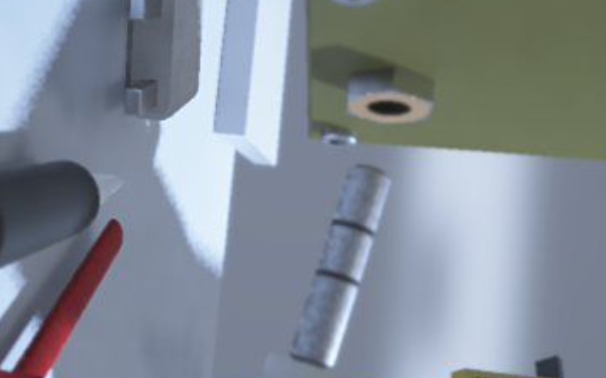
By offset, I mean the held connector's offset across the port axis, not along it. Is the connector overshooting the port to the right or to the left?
left
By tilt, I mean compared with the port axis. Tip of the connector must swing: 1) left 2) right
1
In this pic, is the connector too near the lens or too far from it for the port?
Too far
